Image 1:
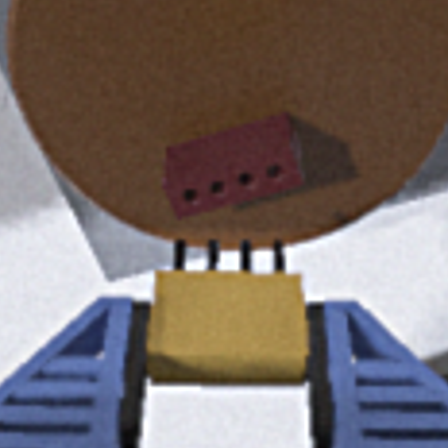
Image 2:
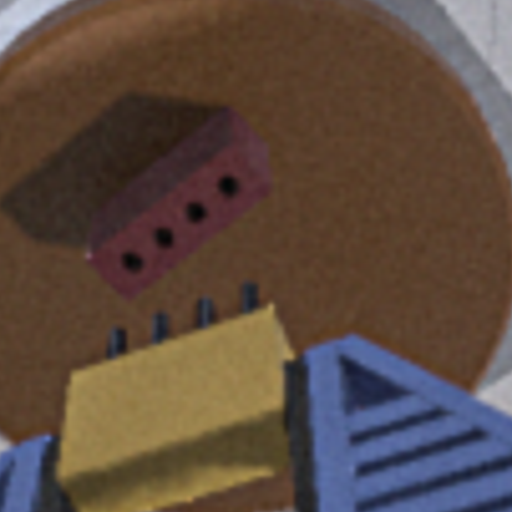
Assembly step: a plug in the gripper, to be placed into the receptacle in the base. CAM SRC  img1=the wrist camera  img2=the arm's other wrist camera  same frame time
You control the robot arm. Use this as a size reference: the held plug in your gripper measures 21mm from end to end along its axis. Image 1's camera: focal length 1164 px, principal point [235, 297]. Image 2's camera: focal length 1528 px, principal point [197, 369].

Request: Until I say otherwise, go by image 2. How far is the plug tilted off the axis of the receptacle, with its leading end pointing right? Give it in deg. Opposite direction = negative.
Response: 0.0
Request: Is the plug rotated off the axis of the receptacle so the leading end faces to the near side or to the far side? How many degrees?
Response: 0.0 deg
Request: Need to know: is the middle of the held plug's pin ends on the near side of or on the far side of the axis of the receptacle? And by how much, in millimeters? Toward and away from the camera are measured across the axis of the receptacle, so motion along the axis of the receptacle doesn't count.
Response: far side, 1 mm
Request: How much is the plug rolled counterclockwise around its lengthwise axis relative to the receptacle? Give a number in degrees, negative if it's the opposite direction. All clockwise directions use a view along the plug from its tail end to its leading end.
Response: -19.5
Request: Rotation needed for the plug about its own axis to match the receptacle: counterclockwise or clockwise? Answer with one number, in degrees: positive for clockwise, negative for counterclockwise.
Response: -19.5
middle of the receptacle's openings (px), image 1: [232, 184]
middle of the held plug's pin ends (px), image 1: [229, 244]
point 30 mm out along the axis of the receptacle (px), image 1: [230, 351]
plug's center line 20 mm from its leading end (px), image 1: [227, 367]
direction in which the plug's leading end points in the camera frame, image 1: [0.01, -0.62, 0.79]
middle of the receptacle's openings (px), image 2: [178, 225]
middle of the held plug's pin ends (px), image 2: [183, 311]
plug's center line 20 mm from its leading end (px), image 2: [180, 467]
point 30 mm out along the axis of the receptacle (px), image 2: [173, 431]
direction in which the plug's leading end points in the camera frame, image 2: [0.00, -0.52, 0.85]
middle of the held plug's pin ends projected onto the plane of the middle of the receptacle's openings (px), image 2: [184, 232]
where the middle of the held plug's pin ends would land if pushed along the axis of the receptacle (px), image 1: [230, 179]
